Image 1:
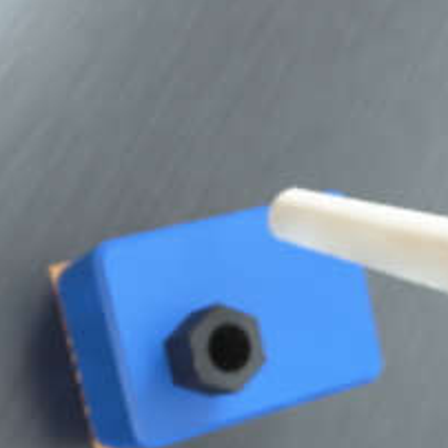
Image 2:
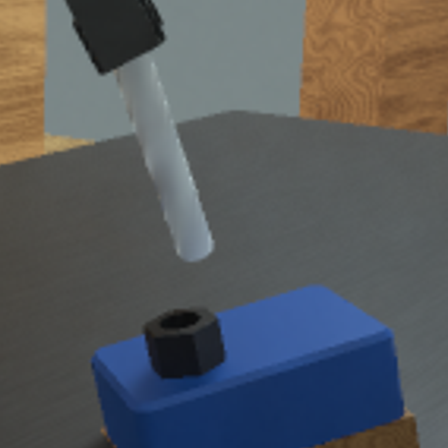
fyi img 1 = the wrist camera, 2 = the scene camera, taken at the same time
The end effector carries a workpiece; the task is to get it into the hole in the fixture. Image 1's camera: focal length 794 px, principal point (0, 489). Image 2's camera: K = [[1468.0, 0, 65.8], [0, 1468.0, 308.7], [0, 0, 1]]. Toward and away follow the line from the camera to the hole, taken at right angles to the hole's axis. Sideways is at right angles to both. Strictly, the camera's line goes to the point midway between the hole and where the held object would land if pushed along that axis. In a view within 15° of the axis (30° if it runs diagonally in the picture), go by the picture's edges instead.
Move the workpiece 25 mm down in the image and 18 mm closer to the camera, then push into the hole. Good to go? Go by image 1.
Not yet. Tilt the workpiece's rear end 19° up in the image and 14° farther from the camera, pivoting on its tip. Then make that move, and slide it straight in.

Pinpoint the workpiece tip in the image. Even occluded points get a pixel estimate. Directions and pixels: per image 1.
(290, 215)

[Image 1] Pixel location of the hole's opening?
(229, 348)

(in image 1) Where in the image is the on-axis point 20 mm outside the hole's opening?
(281, 336)

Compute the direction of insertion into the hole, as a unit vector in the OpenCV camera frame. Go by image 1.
[-0.29, -0.04, 0.96]

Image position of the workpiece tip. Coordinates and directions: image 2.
(195, 248)

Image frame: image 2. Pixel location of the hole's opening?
(180, 321)

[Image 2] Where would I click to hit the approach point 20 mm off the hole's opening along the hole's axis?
(167, 255)

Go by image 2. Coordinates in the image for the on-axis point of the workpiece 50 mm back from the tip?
(151, 120)

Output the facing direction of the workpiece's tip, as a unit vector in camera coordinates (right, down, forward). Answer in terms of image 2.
[0.30, 0.69, 0.66]

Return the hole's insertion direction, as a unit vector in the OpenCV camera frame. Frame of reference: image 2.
[0.21, 0.92, 0.33]

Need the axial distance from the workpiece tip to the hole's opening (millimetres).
11 mm

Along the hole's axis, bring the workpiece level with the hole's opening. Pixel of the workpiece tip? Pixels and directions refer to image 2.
(202, 281)

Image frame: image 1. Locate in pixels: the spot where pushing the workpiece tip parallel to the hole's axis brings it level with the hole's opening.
(261, 228)
